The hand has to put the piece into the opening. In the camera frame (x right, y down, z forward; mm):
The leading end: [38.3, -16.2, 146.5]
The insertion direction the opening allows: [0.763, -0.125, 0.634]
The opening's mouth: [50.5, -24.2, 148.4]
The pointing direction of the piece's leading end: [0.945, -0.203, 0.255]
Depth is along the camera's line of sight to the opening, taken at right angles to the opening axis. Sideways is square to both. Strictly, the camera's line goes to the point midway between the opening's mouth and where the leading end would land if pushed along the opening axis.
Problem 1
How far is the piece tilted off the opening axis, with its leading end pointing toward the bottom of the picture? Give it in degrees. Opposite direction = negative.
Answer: -6
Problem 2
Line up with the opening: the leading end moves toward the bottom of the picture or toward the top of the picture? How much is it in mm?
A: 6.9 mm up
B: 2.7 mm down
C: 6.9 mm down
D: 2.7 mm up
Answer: A
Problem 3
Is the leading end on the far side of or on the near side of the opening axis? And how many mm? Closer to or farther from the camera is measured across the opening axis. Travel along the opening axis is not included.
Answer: far side, 6.0 mm
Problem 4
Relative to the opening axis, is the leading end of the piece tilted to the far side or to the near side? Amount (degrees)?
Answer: near side, 24°
